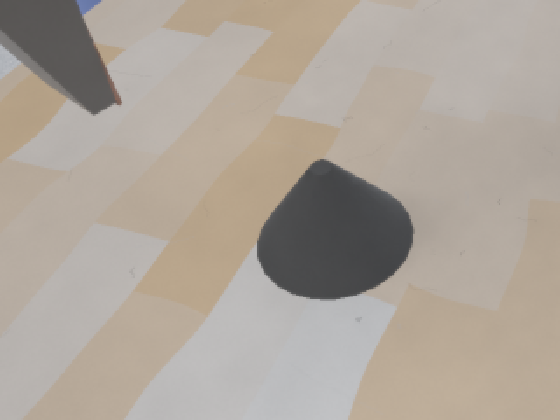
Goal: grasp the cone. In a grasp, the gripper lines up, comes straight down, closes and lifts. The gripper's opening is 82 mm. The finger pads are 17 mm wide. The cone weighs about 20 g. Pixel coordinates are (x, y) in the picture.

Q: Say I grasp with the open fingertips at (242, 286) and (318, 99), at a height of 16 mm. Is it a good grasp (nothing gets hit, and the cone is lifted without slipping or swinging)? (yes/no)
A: no
